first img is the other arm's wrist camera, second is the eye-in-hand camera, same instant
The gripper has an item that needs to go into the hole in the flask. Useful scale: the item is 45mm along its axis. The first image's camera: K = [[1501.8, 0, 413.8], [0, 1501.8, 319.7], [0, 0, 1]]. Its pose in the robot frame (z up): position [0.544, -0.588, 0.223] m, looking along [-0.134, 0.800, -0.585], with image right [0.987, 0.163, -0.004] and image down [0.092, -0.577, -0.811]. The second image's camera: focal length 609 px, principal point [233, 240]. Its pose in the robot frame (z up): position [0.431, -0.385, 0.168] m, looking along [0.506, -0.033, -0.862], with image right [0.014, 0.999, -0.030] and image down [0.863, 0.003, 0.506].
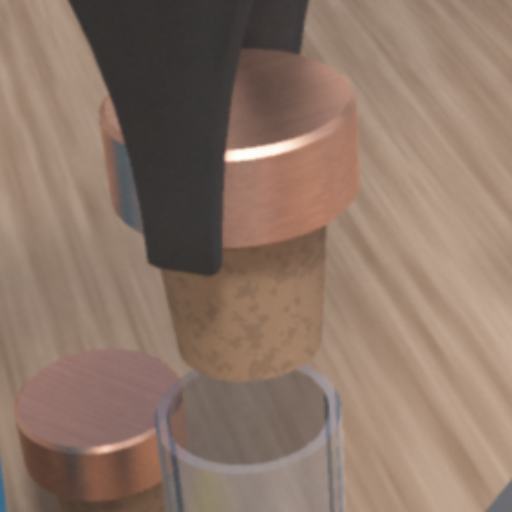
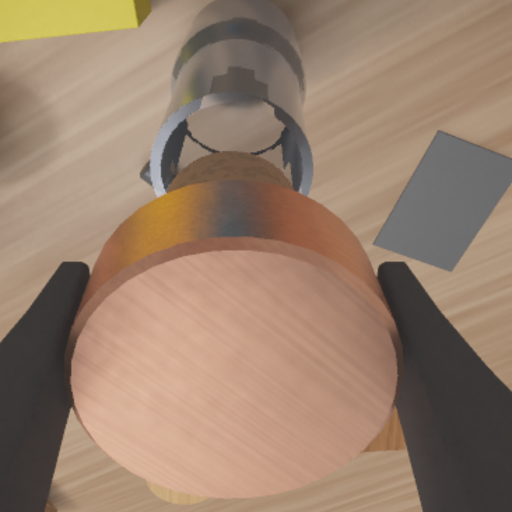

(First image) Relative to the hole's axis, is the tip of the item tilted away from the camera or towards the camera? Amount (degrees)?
Towards, 3°
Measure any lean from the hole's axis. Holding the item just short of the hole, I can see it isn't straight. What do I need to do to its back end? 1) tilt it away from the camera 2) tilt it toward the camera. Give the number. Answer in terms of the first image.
2
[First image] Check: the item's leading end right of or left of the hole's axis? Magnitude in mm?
Right, 1.5 mm
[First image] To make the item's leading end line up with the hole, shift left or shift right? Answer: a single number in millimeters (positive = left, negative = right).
1.5
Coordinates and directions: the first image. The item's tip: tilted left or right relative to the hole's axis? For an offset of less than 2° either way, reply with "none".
none
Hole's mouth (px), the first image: [248, 411]
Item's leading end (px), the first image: [250, 339]
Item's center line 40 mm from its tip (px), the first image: [230, 127]
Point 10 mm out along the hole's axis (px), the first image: [244, 366]
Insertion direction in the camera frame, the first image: [0.00, 0.81, 0.58]
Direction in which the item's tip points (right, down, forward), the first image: [0.02, 0.84, 0.55]
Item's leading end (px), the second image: [230, 215]
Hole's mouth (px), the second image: [231, 172]
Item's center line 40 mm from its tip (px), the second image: [233, 361]
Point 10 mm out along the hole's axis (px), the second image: [229, 194]
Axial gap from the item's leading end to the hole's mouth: 15.6 mm
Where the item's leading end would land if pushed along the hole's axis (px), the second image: [233, 178]
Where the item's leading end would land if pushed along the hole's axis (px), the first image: [256, 410]
